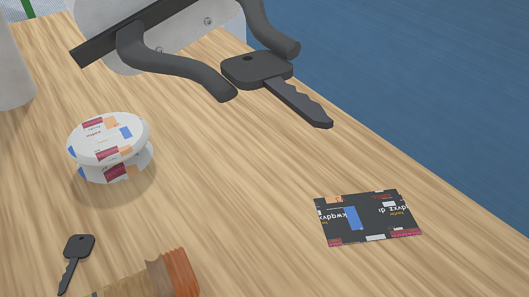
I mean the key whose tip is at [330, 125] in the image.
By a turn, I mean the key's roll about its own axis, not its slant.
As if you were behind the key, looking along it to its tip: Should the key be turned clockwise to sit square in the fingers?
yes
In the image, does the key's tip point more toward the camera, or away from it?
toward
